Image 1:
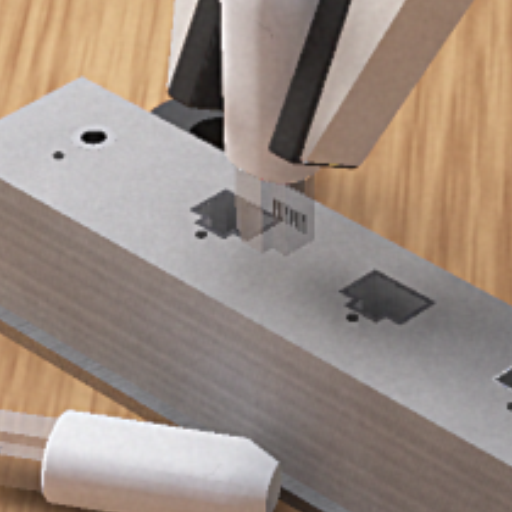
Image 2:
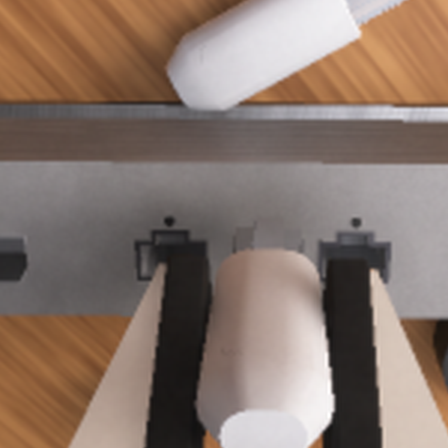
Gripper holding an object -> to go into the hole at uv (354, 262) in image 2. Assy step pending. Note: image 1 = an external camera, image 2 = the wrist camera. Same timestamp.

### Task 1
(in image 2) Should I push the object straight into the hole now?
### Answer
Not yet. Shift the object 15.4 mm right and 9.1 mm away from the camera. Then guide it straight in.
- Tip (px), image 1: (275, 235)
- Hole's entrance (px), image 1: (236, 214)
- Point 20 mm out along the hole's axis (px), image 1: (233, 114)
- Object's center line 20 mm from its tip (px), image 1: (273, 132)
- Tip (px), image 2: (268, 243)
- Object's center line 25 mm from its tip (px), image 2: (266, 315)
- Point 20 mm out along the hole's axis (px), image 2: (364, 316)
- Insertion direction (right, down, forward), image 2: [0.01, -0.43, 0.90]
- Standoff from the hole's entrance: 7.2 mm
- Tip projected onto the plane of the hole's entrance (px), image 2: (268, 227)
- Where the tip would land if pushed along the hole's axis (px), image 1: (275, 270)
